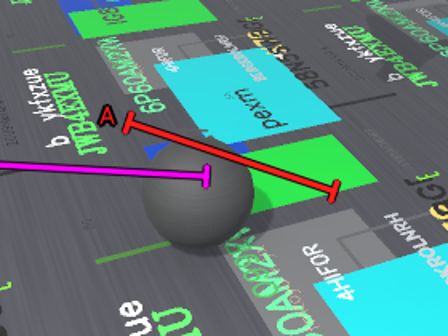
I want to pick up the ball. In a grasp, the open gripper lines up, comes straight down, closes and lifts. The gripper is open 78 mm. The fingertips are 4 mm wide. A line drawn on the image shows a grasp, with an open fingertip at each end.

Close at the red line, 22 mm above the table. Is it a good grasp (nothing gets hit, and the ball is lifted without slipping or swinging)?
No
